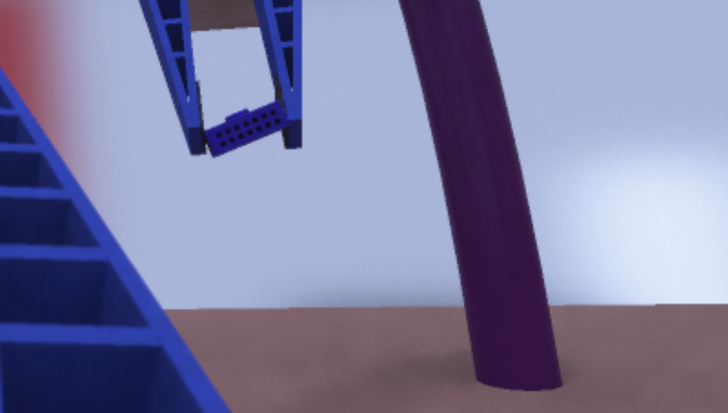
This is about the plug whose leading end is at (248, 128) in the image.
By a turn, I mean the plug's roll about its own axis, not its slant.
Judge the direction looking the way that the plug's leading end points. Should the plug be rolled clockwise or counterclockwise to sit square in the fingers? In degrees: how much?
Counterclockwise, 18.8°
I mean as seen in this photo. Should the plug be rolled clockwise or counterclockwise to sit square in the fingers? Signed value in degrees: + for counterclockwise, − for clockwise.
-18.8
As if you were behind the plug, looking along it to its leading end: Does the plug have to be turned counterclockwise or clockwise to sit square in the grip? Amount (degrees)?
Counterclockwise, 18.8°
